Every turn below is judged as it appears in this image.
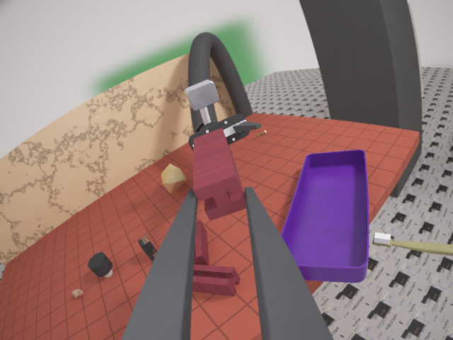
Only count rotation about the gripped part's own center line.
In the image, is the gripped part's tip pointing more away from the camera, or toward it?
away

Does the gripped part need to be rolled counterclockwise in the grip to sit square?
no

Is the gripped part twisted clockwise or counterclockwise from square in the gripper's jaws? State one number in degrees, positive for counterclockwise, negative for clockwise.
19.1
